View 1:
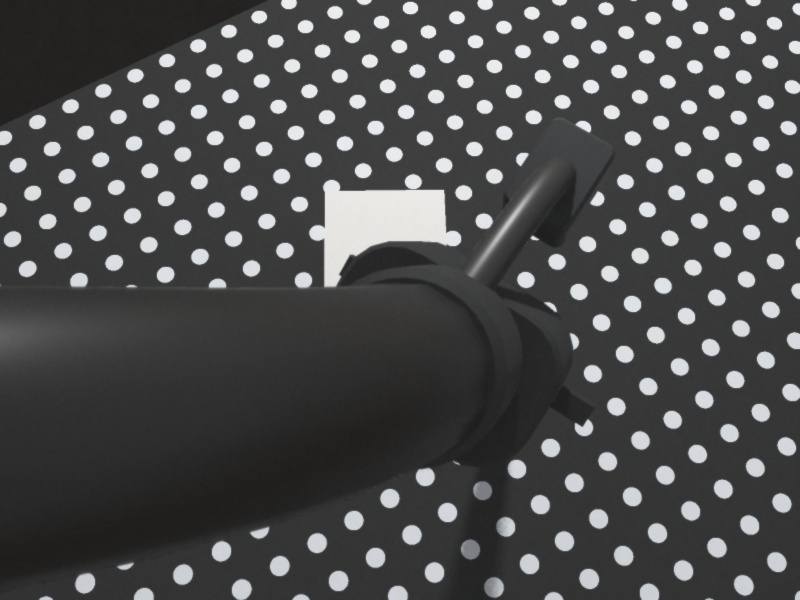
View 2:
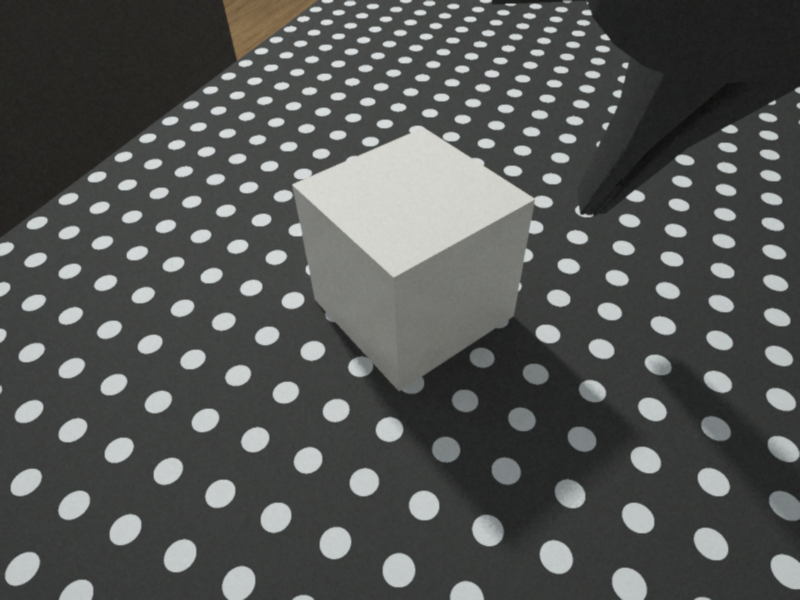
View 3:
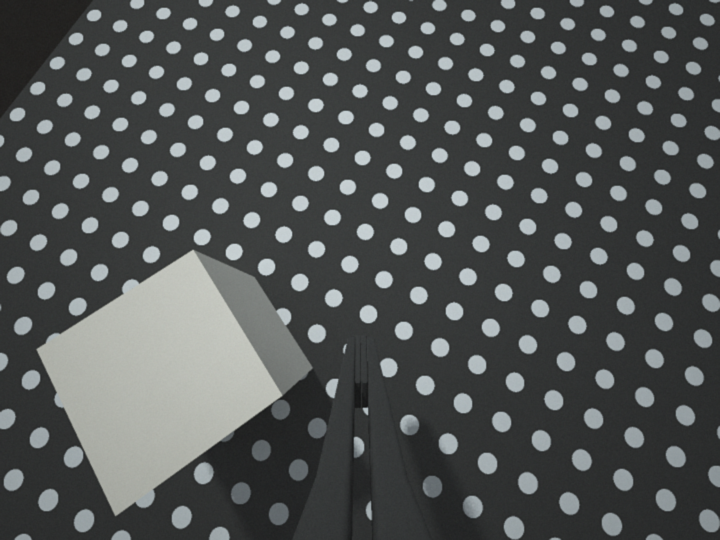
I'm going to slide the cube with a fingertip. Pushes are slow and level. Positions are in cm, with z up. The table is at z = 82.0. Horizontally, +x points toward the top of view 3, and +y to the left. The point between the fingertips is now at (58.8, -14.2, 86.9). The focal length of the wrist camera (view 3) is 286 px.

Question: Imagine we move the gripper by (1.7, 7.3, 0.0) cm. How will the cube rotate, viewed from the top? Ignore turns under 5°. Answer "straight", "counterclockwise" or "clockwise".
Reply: counterclockwise

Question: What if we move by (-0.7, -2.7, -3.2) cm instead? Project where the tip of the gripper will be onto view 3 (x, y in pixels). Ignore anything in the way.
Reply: (413, 355)

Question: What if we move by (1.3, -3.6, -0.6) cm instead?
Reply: (441, 315)

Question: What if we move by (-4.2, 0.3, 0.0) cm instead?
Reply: (352, 458)
